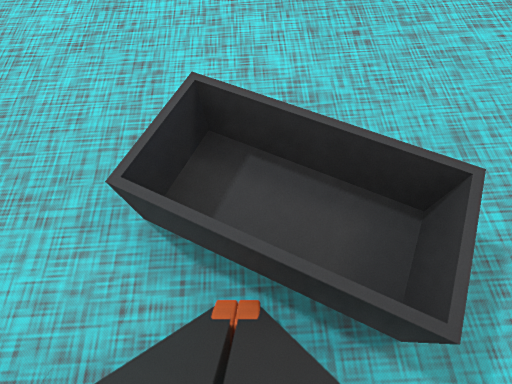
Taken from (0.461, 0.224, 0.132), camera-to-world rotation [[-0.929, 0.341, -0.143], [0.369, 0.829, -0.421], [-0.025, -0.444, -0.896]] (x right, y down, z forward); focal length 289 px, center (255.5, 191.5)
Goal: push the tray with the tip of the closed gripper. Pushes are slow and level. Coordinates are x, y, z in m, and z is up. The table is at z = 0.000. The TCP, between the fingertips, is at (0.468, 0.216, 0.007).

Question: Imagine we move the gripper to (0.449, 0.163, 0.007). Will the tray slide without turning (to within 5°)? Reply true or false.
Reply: false
